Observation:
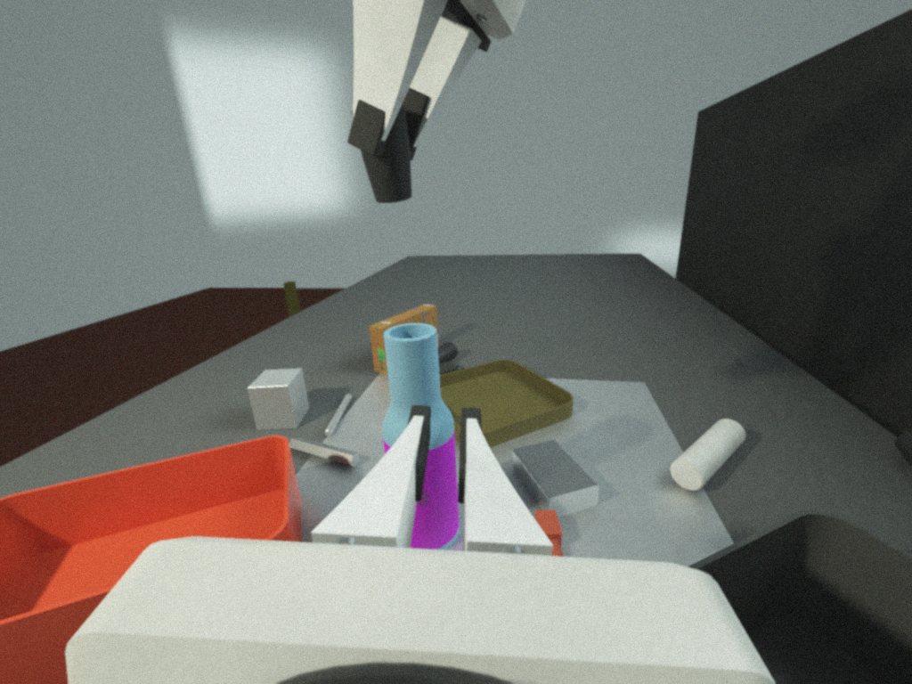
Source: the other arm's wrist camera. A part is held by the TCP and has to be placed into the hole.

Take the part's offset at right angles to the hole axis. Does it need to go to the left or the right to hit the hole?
right

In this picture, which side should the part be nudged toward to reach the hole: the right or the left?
It should be nudged toward the right.

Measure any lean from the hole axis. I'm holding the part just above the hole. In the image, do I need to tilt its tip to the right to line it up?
No

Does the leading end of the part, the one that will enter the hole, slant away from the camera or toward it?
away

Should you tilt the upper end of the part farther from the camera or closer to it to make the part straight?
farther

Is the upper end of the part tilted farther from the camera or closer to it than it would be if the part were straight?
closer
